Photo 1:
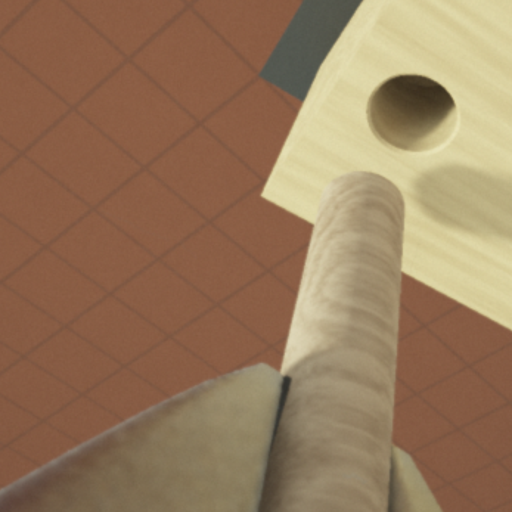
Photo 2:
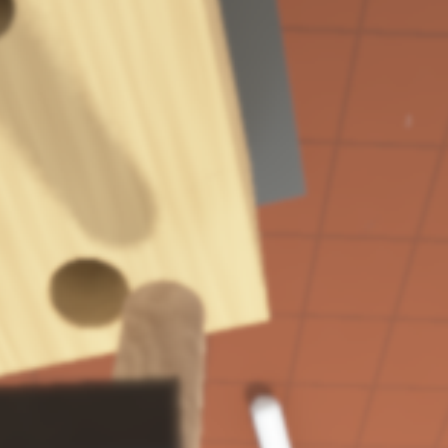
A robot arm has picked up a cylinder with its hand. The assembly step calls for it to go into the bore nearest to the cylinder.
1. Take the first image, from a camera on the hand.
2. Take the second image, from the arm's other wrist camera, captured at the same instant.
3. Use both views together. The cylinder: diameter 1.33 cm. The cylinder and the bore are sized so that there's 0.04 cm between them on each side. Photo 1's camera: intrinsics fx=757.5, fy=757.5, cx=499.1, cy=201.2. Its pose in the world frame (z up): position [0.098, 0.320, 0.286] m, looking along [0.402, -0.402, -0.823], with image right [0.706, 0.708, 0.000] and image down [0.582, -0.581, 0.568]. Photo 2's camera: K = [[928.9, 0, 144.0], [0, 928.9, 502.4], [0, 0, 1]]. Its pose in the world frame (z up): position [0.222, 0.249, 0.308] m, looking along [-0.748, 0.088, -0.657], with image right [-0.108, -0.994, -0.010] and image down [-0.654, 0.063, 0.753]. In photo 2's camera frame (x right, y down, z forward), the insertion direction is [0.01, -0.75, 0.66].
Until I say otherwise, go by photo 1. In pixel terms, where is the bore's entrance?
(413, 116)

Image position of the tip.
(363, 200)

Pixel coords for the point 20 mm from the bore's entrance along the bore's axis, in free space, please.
(400, 184)

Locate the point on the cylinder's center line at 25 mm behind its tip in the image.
(348, 304)

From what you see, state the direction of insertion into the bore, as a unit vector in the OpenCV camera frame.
[0.00, -0.57, 0.82]

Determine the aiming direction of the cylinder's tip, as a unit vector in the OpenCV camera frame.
[-0.07, -0.55, 0.83]

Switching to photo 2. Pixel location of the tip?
(165, 308)

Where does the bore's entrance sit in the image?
(88, 294)

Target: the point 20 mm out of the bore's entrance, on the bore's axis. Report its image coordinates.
(81, 372)

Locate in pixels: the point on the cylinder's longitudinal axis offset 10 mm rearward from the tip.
(161, 347)

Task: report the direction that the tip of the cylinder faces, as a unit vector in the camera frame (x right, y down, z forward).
[0.08, -0.73, 0.68]

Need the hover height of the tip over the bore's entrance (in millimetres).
8 mm

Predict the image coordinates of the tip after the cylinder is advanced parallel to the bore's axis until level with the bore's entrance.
(165, 277)

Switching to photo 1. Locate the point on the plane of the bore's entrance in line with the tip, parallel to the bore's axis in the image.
(371, 172)

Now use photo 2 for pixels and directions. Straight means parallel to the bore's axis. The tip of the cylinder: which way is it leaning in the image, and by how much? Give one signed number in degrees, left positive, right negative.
-4°

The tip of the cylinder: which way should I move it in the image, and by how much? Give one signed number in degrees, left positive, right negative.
4°

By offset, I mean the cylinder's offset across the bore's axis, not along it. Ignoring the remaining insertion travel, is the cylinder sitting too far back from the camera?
No.

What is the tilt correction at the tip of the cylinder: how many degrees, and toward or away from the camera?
2° toward the camera

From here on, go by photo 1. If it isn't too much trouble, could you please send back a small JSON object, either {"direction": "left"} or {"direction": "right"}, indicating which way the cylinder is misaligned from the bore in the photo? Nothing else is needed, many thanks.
{"direction": "left"}

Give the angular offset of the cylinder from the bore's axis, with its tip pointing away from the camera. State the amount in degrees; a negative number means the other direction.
2

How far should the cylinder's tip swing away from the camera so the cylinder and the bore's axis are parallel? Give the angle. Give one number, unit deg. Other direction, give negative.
-2
